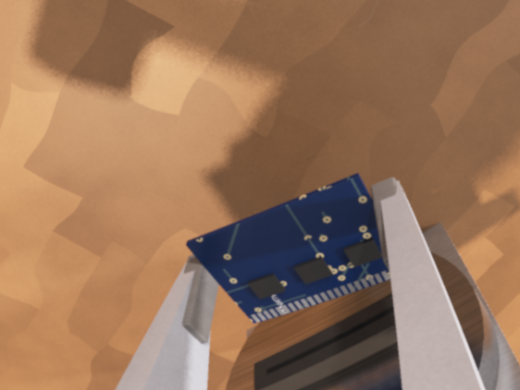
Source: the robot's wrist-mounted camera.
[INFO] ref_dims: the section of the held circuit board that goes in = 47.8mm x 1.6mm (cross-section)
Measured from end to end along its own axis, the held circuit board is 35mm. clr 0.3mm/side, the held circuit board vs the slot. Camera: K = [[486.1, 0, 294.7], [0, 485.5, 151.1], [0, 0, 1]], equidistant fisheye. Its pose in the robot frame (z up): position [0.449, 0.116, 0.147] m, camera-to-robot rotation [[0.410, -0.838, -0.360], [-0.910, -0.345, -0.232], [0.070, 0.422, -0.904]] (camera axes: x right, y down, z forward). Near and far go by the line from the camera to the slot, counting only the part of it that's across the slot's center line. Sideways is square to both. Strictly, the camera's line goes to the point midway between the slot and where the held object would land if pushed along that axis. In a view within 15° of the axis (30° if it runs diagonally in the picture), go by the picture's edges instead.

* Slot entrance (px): (333, 339)
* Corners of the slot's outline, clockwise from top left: (266, 369), (404, 298), (406, 304), (266, 374)
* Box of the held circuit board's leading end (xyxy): [255, 269, 407, 323]
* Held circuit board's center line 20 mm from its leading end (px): (295, 252)
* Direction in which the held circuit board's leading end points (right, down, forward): [0.46, 0.77, 0.45]
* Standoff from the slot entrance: 12.9 mm
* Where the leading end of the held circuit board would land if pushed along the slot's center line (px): (350, 323)
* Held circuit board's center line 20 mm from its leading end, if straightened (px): (287, 254)
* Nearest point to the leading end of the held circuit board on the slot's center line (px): (309, 316)
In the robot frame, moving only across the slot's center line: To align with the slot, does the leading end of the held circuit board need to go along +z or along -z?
+z
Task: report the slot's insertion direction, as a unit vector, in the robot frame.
[-0.53, -0.85, 0.00]
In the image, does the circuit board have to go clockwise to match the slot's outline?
No.
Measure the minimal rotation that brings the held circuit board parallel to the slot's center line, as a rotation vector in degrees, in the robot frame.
[-2, 1, 6]
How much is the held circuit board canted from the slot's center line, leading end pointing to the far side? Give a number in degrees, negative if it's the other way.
5
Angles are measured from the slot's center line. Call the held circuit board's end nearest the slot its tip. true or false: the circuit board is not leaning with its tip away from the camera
false
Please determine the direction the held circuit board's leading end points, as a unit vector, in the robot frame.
[-0.62, -0.79, -0.05]
